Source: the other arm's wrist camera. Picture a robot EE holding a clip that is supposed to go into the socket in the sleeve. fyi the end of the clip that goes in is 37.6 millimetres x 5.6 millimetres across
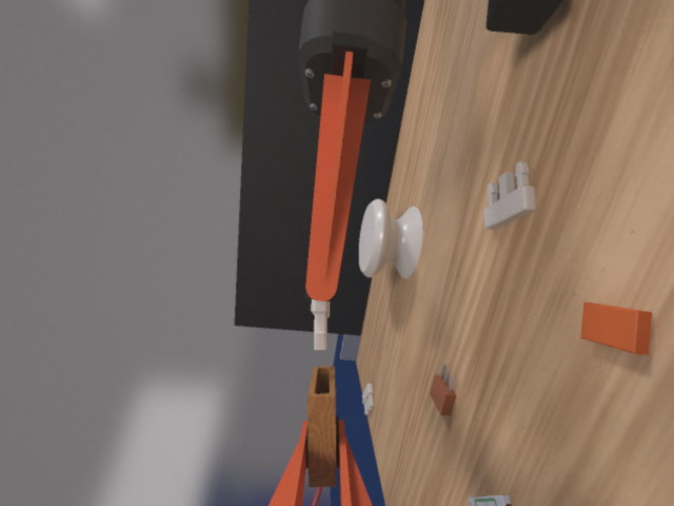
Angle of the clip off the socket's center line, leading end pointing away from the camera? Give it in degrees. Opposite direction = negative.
-12
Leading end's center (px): [321, 349]
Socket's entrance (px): [323, 379]
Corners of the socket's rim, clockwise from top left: [318, 368], [330, 367], [329, 393], [314, 394]
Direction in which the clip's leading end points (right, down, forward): [0.01, 0.96, -0.27]
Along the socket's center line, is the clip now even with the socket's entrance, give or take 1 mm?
No
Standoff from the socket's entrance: 15.3 mm
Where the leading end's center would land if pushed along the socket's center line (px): [321, 378]
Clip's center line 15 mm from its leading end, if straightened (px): [321, 320]
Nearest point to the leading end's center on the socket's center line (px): [322, 350]
